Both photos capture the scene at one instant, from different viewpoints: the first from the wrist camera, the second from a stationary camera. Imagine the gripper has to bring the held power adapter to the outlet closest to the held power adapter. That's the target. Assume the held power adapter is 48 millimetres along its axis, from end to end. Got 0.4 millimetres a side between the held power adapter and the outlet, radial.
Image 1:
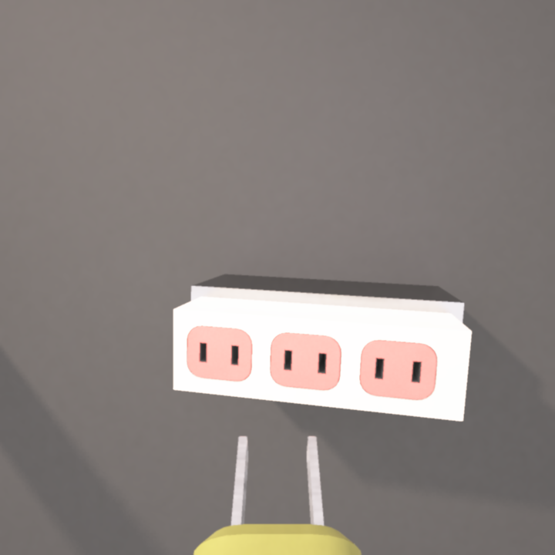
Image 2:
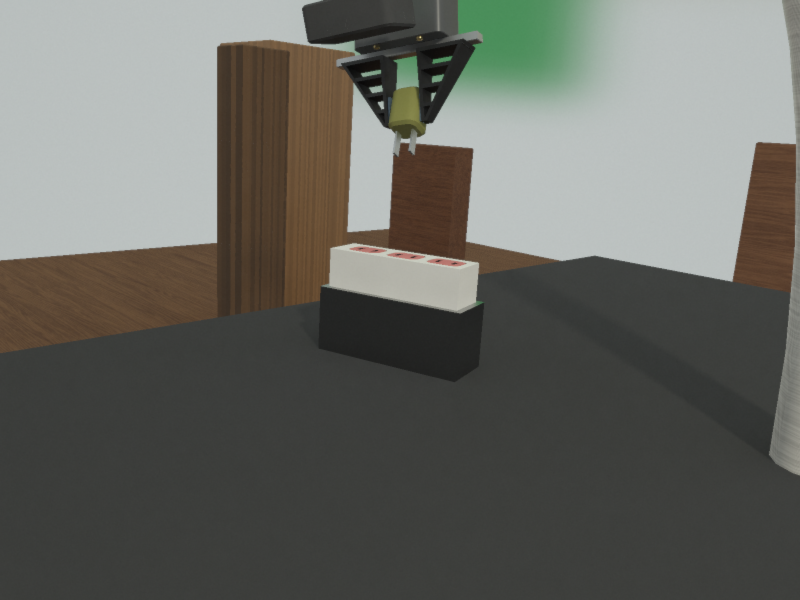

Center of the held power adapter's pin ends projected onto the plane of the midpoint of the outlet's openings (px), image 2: (397, 256)
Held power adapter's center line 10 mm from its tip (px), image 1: (277, 499)
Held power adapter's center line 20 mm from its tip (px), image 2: (406, 129)
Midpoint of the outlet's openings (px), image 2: (405, 255)
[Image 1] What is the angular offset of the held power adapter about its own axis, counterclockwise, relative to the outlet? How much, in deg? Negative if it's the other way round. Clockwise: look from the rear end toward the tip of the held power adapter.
-0.6
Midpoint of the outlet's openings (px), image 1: (305, 361)
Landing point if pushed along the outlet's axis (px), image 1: (313, 340)
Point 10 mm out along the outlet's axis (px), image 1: (301, 371)
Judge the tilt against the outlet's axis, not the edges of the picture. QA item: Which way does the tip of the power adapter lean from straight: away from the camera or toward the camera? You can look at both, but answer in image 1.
The tip leans 24.9° toward the camera.
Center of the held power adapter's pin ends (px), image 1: (277, 444)
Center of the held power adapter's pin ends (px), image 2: (403, 154)
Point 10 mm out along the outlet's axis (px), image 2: (406, 242)
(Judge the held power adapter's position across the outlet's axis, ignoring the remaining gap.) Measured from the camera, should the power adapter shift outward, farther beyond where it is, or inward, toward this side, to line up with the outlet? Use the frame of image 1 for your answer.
Outward
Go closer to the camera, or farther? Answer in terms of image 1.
Farther.
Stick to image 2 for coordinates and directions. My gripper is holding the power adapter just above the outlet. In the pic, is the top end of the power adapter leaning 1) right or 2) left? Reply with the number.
1
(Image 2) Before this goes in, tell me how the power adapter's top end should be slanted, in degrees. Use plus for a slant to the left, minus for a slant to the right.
+4.3°
